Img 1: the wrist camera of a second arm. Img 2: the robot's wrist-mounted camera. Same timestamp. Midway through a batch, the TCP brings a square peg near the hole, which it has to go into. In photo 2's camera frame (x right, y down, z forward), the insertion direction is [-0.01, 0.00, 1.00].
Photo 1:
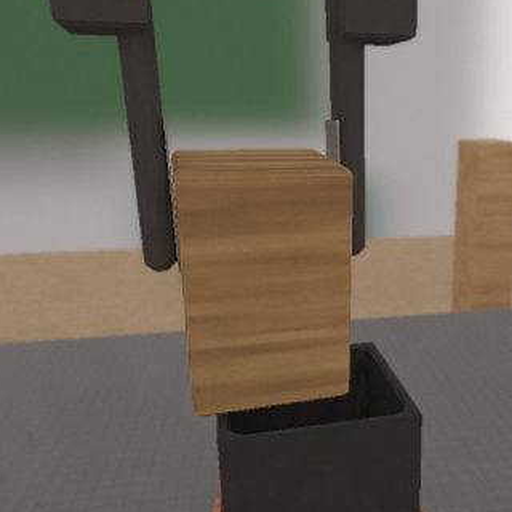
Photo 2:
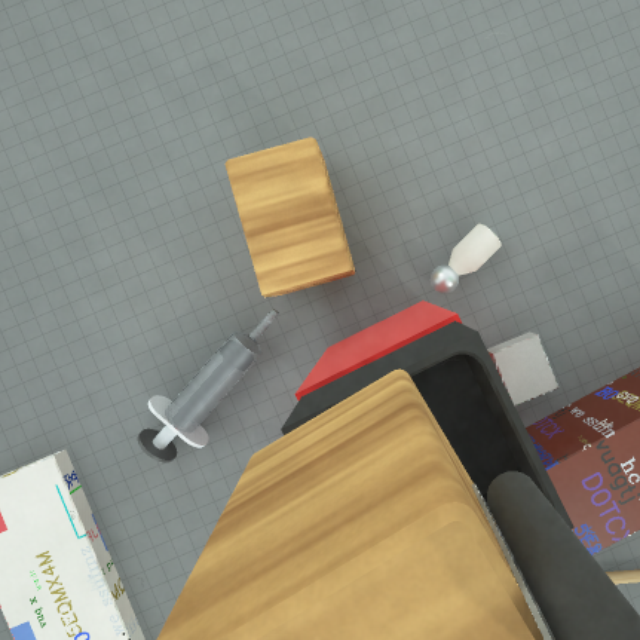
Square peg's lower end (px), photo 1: (263, 372)
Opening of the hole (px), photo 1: (308, 383)
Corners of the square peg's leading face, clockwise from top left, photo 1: (191, 351), (313, 337), (345, 395), (199, 417)
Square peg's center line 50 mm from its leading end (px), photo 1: (257, 192)
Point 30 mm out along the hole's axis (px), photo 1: (304, 277)
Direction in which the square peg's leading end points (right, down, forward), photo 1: [-0.04, 0.94, 0.34]
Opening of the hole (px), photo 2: (428, 478)
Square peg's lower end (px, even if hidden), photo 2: (370, 484)
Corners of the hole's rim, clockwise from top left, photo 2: (295, 434), (473, 346), (559, 522), (383, 610)
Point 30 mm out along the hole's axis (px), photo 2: (449, 556)
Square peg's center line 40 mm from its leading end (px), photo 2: (381, 625)
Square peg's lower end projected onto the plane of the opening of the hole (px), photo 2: (370, 480)
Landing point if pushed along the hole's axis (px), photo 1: (264, 379)
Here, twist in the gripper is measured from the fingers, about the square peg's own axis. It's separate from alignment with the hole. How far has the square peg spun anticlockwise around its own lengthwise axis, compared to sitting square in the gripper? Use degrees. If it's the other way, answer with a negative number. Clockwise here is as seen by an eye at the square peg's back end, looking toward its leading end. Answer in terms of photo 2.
0
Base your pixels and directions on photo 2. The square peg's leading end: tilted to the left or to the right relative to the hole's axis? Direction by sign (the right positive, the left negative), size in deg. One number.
-2
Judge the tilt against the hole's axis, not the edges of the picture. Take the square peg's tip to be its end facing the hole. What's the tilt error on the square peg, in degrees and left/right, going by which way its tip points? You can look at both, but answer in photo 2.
2° left
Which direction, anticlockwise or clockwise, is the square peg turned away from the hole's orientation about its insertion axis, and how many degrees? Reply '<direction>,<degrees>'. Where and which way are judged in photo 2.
anticlockwise,4
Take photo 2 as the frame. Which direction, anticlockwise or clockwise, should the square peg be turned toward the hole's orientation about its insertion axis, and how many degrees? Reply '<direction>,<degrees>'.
clockwise,4
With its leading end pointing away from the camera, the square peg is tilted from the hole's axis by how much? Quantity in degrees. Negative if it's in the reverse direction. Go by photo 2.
-3
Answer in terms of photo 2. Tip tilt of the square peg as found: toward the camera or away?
As found, the tip is tilted 3° toward the camera.
